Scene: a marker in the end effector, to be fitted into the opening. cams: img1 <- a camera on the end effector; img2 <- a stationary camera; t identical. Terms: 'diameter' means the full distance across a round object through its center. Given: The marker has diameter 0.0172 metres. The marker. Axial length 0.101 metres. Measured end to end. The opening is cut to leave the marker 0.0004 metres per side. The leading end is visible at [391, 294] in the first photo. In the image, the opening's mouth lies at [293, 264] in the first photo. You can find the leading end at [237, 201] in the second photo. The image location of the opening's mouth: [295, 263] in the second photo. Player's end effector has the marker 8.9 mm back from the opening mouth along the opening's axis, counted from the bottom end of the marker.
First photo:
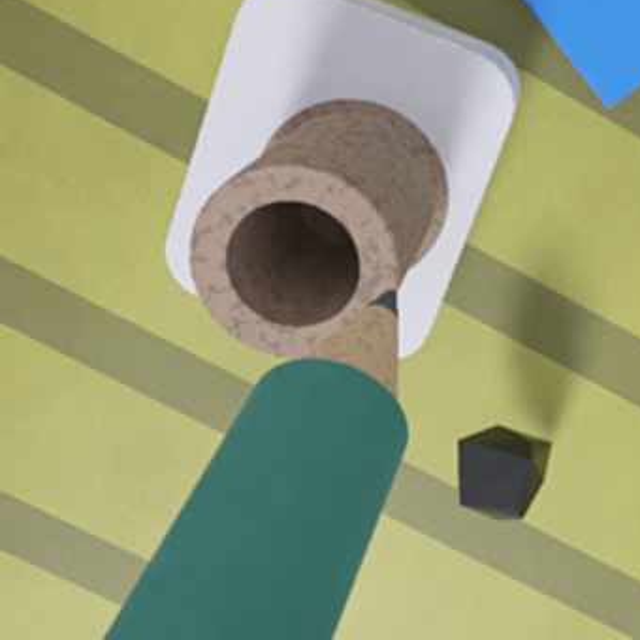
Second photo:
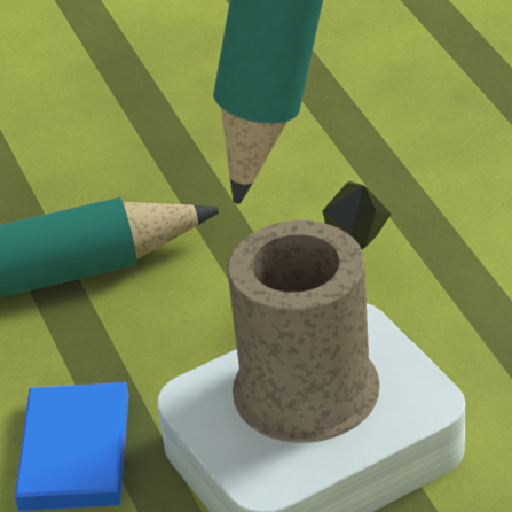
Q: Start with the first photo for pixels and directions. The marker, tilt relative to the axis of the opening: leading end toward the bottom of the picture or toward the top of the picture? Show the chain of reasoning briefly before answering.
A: Leading end at [391, 294]
30 mm back along its center line: [305, 470]
If it were straight, that would be at [333, 406]
The difference has a component of 70.5 px toward the bottom of the picture
At about 9.21 px/mm, that's 70.5 / 9.21 = 7.7 mm
Its rear end leans asin(7.7 / 30) = 15° that way, so its leading end points toward the top of the picture
=> up

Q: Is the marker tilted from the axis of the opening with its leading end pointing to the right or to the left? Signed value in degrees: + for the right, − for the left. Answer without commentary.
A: 7

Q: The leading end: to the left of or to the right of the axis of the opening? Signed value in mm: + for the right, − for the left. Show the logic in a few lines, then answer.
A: Leading end at [391, 294], opening at [293, 264]
Gap along the axis ≈ 8.9 mm
Pushed straight in, it lands at [404, 270]
Its miss has a component of 110.4 px to the right
Scale that way ≈ 7.55 px/mm
Offset = 110.4 / 7.55 = 14.6 mm
=> 14.6

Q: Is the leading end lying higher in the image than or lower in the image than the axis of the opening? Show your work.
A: Leading end at [391, 294], opening at [293, 264]
Gap along the axis ≈ 8.9 mm
Pushed straight in, it lands at [404, 270]
Its miss has a component of 6.1 px toward the bottom of the picture
Scale that way ≈ 7.13 px/mm
Offset = 6.1 / 7.13 = 0.9 mm
=> lower
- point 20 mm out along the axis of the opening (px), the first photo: [244, 323]
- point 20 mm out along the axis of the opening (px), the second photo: [289, 184]
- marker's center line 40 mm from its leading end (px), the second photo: [272, 21]
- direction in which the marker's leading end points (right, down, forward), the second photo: [-0.19, 0.78, 0.60]
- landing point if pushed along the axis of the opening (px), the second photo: [240, 236]

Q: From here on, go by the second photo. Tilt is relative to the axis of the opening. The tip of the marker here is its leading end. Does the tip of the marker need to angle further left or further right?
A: Further right
